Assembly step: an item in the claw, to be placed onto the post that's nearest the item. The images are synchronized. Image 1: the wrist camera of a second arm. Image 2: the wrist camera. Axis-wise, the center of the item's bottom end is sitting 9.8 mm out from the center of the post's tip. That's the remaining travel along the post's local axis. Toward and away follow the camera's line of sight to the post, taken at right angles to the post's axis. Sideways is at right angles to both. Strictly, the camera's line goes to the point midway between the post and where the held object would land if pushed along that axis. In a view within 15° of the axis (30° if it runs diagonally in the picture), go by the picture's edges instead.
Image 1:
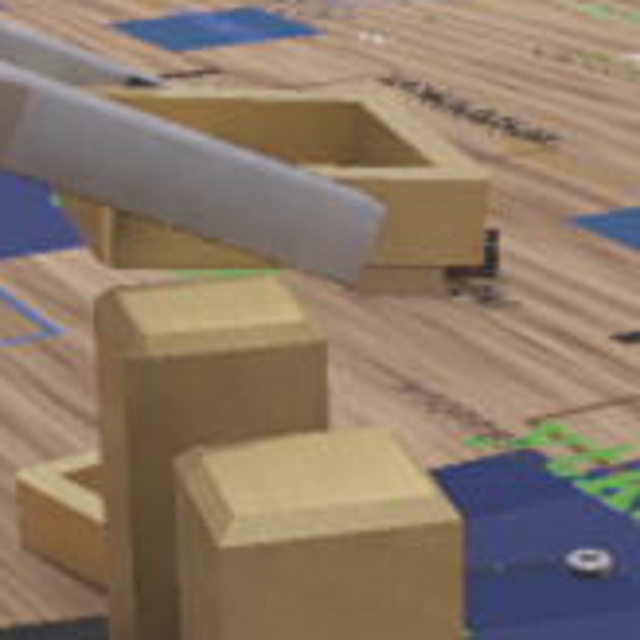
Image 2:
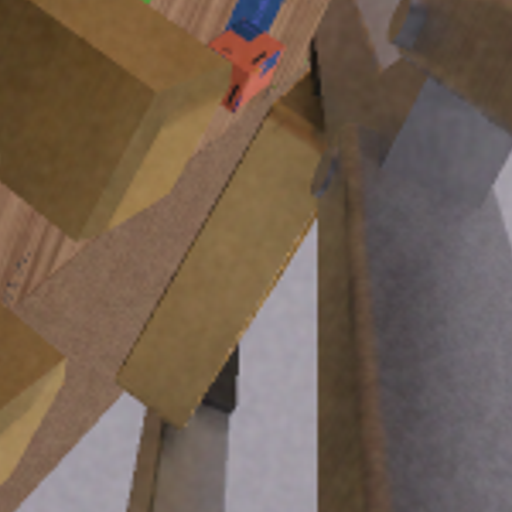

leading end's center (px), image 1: (251, 216)
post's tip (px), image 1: (206, 302)
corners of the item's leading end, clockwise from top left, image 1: (34, 168), (378, 171), (487, 268), (100, 269)
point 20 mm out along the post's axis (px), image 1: (200, 132)
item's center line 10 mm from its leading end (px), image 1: (257, 130)
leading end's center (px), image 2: (244, 187)
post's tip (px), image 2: (169, 155)
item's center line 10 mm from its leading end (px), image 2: (306, 229)
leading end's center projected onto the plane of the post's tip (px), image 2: (187, 146)
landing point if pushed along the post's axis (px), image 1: (254, 298)

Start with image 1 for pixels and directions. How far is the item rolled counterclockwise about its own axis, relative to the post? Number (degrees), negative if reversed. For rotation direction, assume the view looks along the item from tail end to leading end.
2

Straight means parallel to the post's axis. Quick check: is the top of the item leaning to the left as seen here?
No.

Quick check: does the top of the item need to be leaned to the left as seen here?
Yes.

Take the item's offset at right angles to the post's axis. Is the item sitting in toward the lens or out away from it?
out

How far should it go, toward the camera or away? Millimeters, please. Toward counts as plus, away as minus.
+1 mm

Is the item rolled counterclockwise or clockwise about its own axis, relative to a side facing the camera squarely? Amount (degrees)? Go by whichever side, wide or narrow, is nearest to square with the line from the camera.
15 degrees counterclockwise

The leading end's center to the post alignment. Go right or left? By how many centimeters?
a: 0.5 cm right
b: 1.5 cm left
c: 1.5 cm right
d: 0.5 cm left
d
